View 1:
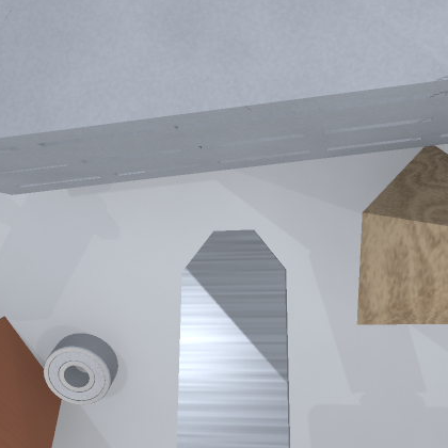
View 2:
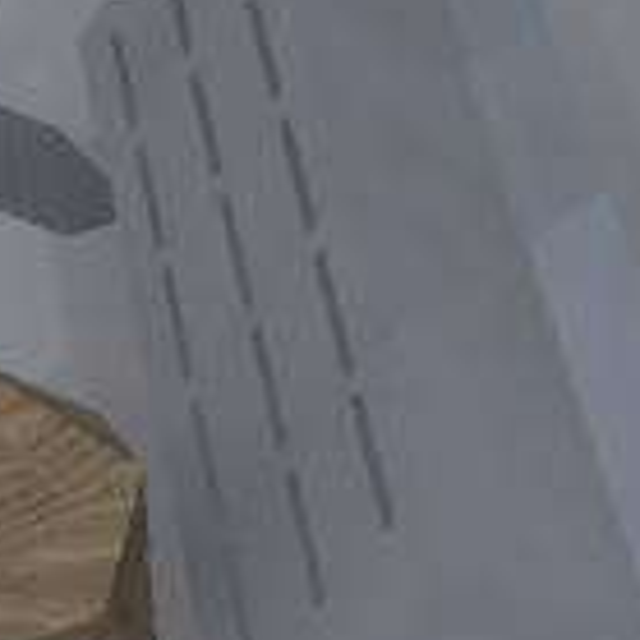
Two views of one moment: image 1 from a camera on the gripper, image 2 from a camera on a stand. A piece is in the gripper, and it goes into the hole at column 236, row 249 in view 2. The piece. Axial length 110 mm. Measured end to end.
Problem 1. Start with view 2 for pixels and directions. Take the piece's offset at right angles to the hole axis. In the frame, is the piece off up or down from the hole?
up

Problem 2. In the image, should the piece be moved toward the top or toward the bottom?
Bottom

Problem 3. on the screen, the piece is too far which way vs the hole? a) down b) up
b

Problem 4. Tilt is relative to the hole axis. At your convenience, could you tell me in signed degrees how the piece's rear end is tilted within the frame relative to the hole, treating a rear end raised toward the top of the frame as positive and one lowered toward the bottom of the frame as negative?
+3.3°

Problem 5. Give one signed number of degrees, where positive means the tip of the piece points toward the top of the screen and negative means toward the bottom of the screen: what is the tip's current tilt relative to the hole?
-3.3

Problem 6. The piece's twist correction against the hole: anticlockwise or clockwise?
The twist correction is clockwise.

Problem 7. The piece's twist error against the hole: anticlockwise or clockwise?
The twist error is anticlockwise.

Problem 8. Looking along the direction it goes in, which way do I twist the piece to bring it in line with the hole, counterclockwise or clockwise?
Twist it 2.1° clockwise.

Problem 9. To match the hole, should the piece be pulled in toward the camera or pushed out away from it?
Pulled in

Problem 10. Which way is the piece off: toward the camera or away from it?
Away from the camera, 6.3 mm.

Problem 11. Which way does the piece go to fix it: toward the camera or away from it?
Toward the camera, 6.3 mm.

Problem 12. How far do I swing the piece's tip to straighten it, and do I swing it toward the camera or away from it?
2.5°, away from the camera
